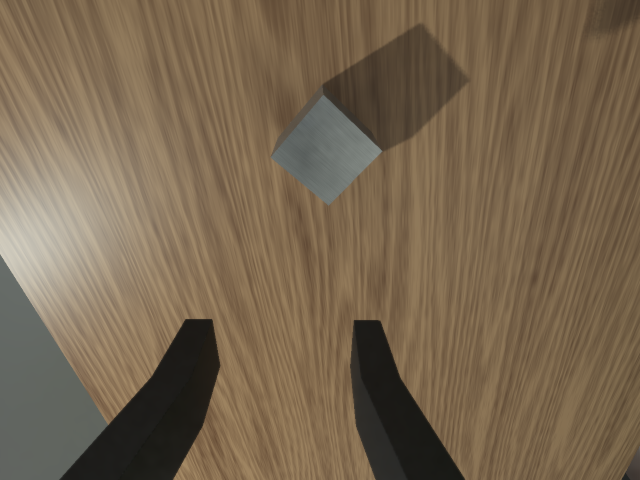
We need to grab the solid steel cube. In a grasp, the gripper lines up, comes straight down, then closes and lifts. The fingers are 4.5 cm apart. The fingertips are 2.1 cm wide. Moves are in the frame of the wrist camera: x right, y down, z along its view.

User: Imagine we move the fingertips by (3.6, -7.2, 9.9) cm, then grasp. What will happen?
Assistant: A finger hits the solid steel cube on the way in.

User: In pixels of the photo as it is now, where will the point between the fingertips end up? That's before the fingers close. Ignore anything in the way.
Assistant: (359, 178)

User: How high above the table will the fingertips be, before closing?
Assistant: 1.3 cm

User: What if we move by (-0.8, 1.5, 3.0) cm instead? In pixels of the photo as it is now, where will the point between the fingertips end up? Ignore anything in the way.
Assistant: (272, 360)

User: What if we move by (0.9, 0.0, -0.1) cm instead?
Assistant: (311, 345)

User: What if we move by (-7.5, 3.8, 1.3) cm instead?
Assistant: (84, 437)

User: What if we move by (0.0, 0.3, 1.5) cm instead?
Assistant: (288, 339)
